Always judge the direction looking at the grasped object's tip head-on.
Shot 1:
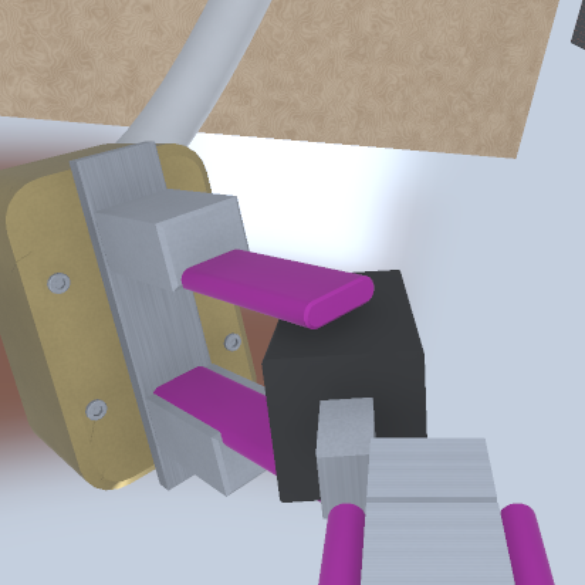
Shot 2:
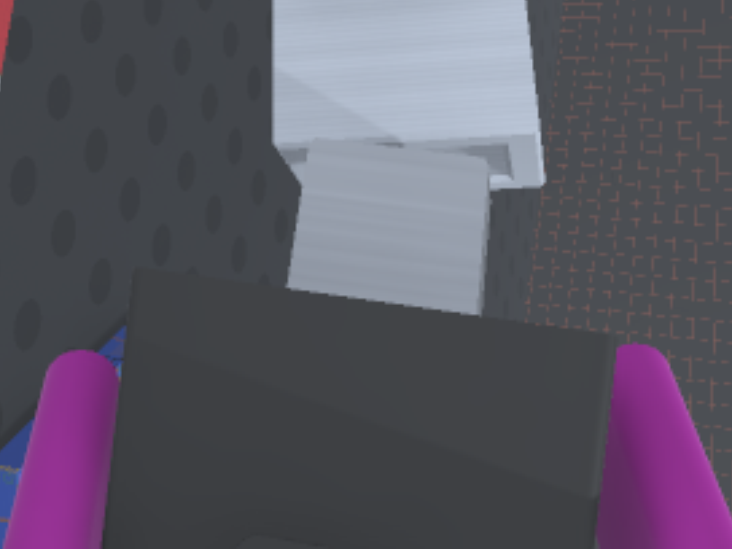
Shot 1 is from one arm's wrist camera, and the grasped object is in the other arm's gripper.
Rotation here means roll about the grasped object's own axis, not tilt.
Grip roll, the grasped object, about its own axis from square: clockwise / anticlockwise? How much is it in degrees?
Clockwise, 8 degrees

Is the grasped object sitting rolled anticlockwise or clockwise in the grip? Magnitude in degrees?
Clockwise, 8 degrees
